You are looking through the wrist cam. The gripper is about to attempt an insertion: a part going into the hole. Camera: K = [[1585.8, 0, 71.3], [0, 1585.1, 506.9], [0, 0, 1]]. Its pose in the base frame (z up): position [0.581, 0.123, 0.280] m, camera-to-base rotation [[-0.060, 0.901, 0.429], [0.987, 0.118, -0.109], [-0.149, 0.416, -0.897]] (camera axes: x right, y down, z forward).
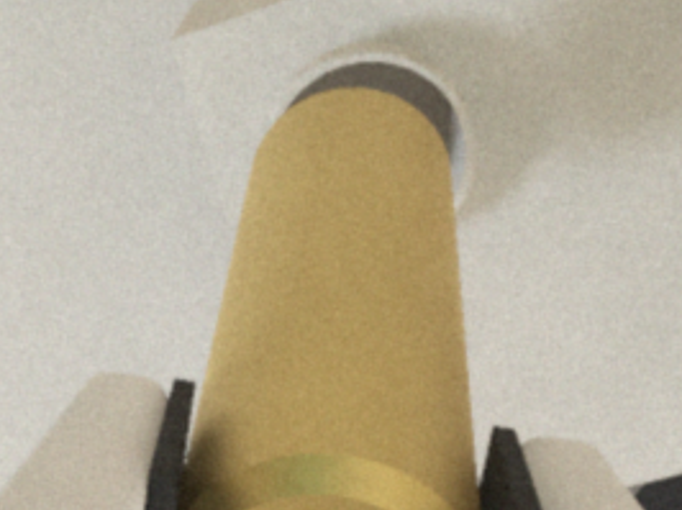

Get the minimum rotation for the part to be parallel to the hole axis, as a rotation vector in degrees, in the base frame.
[-1, -7, 0]

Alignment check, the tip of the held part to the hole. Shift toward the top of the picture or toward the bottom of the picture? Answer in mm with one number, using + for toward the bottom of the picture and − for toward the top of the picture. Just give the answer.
0.4

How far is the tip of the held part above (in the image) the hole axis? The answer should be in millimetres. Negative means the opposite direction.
0.4

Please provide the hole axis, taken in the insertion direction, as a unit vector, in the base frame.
[0.00, 0.00, -1.00]

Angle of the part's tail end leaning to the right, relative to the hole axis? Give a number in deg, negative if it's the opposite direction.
-1

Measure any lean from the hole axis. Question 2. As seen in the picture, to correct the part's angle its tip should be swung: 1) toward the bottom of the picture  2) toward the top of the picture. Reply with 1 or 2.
1

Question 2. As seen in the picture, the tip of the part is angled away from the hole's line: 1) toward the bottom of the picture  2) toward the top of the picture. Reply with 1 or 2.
2

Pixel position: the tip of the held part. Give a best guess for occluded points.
(349, 180)

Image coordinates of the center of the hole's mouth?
(367, 159)

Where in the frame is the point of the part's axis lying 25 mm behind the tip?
(343, 269)

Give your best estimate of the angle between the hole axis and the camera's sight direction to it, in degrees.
12

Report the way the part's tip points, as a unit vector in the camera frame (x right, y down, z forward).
[0.17, -0.52, 0.84]

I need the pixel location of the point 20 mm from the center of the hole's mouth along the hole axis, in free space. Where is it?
(370, 200)

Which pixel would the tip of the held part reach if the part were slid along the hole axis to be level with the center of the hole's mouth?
(348, 155)
